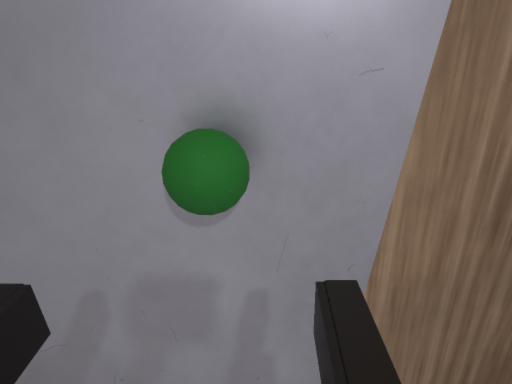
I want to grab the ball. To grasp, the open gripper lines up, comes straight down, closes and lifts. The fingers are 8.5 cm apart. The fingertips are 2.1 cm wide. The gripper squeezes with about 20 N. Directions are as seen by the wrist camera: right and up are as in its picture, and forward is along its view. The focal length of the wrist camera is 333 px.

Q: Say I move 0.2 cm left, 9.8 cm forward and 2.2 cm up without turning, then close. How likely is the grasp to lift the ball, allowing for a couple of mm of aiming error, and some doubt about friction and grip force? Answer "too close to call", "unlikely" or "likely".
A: unlikely

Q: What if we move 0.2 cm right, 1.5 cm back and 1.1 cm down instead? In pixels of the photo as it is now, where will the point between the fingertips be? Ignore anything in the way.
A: [170, 368]

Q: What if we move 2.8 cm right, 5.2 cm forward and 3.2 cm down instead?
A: [261, 337]
